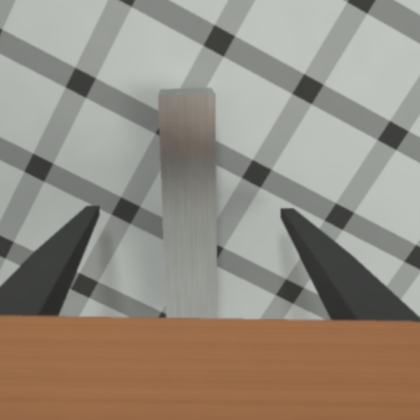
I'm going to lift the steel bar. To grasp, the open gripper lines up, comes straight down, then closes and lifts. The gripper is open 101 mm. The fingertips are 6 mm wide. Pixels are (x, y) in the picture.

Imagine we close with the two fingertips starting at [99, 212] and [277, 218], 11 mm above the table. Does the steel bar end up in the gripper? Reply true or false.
true
